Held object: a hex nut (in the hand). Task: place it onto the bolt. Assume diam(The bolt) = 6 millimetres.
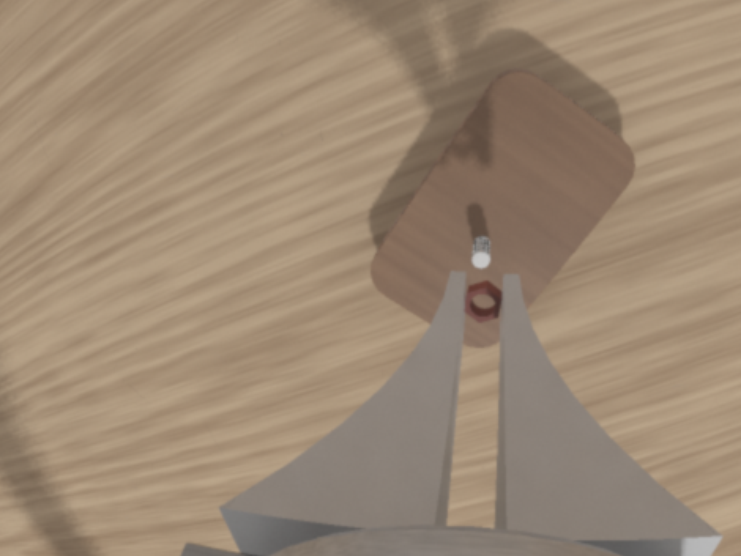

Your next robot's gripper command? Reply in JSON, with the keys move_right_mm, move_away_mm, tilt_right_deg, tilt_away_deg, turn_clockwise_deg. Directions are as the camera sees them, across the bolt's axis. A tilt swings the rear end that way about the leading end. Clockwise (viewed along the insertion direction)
{"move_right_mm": -1.7, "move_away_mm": 0.3, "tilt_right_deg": 4, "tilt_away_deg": 0, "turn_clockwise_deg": 0}
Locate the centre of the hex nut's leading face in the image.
[484, 297]
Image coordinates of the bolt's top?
[480, 260]
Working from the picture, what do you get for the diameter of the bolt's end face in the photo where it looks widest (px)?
18 px
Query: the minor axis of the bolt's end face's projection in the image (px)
17 px
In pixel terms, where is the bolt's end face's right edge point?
[489, 260]
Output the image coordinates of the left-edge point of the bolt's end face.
[471, 259]
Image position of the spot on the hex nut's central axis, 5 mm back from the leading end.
[482, 305]
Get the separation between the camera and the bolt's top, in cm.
18.7 cm
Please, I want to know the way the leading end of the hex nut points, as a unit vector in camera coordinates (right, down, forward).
[0.13, -0.42, 0.90]
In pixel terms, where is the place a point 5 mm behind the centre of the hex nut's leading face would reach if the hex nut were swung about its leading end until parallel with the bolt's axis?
[483, 305]
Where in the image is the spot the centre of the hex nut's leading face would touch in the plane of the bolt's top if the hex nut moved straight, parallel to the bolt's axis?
[486, 259]
